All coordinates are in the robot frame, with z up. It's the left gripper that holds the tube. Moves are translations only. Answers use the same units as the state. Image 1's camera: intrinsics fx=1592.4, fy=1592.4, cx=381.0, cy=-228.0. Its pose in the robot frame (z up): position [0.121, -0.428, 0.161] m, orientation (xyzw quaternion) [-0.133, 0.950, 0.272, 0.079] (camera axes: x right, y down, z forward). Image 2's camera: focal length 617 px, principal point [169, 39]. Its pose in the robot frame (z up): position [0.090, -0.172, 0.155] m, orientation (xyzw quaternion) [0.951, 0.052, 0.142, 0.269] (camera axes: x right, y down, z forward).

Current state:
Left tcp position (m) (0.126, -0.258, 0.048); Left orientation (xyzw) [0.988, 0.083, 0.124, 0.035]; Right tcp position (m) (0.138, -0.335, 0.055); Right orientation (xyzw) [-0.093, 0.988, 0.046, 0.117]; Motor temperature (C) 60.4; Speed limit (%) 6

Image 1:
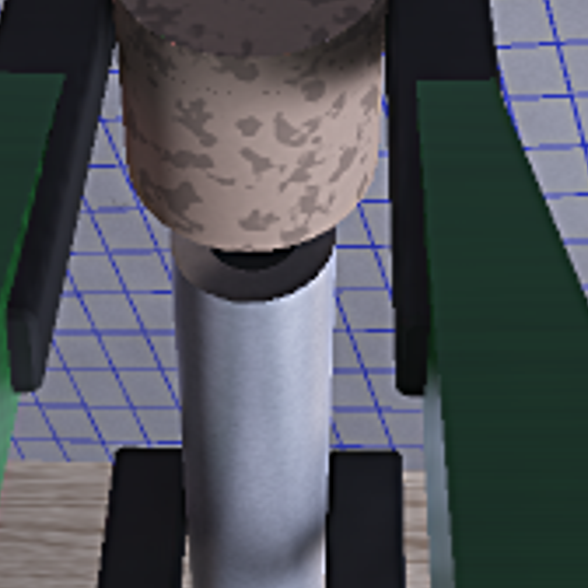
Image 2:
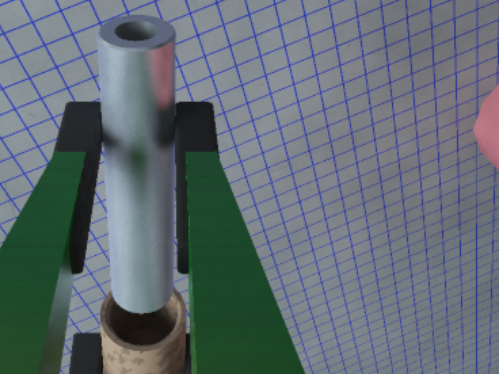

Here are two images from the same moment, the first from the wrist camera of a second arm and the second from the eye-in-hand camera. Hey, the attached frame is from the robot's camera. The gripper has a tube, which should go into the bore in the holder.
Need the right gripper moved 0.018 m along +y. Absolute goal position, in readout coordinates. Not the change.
(0.138, -0.317, 0.055)
